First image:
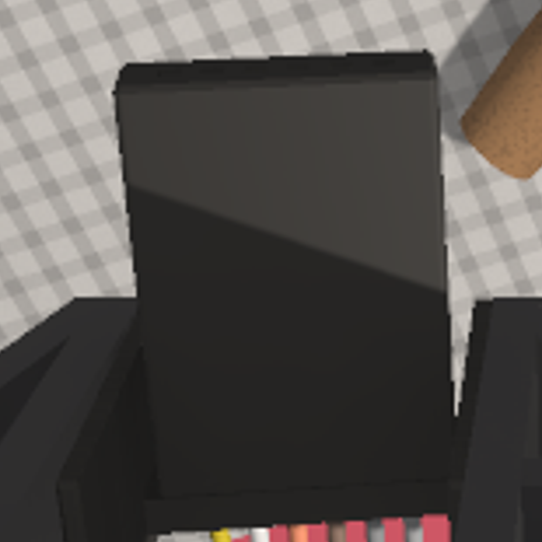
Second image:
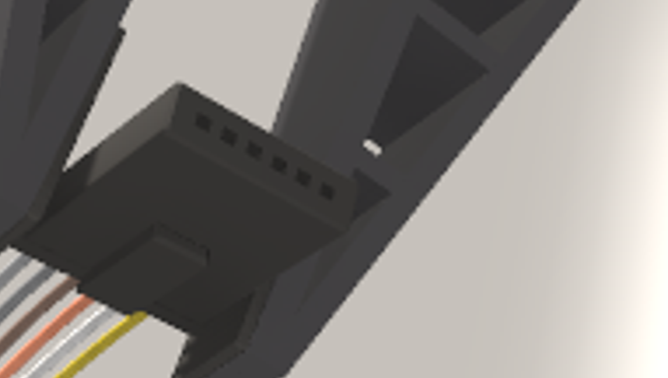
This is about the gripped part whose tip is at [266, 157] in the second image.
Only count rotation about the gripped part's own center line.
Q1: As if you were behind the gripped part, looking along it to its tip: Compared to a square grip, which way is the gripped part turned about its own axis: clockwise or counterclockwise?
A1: clockwise
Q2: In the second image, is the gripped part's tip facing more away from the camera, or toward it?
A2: toward
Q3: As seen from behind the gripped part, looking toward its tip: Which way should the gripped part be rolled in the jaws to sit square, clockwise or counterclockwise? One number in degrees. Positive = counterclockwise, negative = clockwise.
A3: 7
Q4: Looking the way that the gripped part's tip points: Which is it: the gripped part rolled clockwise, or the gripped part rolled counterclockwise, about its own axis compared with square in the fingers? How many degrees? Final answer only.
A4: clockwise, 7°
